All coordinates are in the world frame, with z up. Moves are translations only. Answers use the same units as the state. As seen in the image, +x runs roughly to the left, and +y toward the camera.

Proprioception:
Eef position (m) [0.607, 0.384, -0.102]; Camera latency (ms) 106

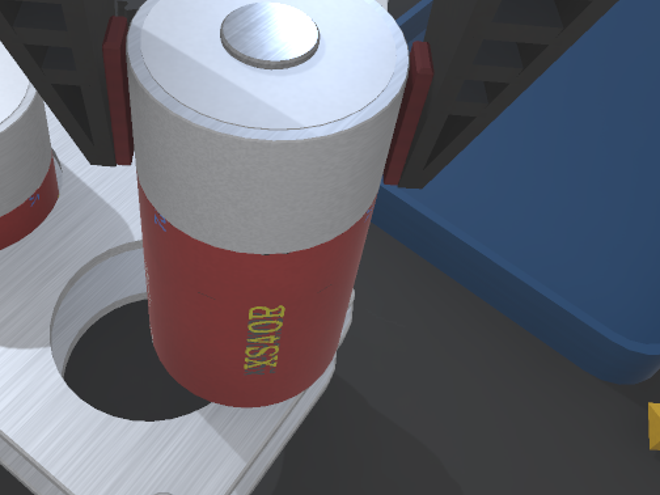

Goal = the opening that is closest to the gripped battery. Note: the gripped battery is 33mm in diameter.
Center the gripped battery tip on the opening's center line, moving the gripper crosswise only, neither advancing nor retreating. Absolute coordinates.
[0.623, 0.384, -0.102]

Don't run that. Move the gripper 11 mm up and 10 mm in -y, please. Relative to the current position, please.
[0.000, -0.010, 0.011]
